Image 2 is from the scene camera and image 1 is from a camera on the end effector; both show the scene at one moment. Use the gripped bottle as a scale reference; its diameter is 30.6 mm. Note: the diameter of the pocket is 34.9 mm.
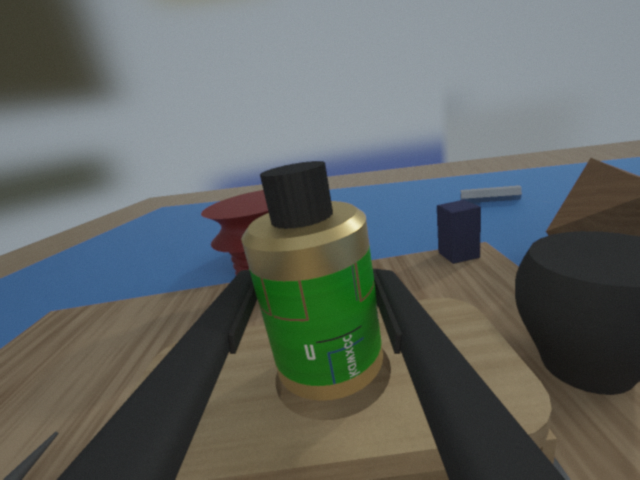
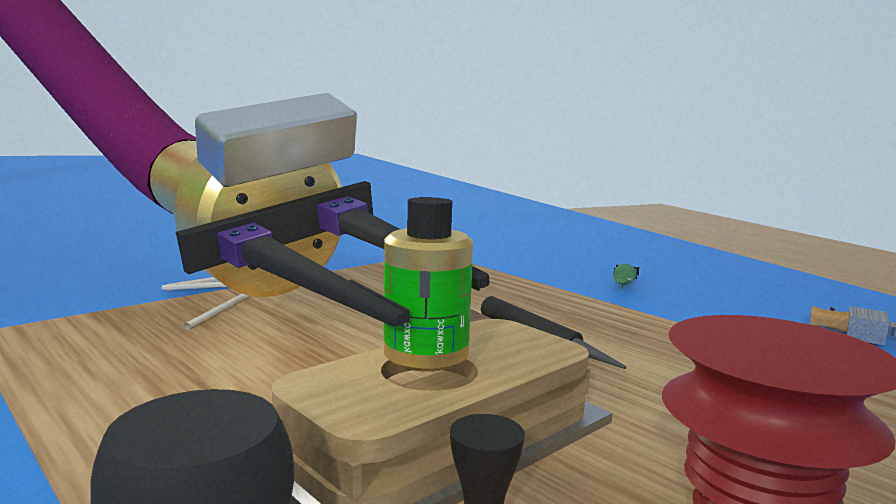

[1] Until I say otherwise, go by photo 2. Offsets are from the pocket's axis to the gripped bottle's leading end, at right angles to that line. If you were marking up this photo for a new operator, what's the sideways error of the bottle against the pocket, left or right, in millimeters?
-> Left, 1 mm
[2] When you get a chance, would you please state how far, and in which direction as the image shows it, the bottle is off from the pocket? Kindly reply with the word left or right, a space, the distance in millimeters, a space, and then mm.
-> left 1 mm
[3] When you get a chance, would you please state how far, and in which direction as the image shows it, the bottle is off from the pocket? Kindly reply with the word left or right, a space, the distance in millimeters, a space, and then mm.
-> left 1 mm
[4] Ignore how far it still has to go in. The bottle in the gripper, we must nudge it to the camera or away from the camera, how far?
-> To the camera, 1 mm.
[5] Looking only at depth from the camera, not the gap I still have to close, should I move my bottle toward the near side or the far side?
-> Toward the near side.
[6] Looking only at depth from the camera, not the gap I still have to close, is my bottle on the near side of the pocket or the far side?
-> It's on the far side.
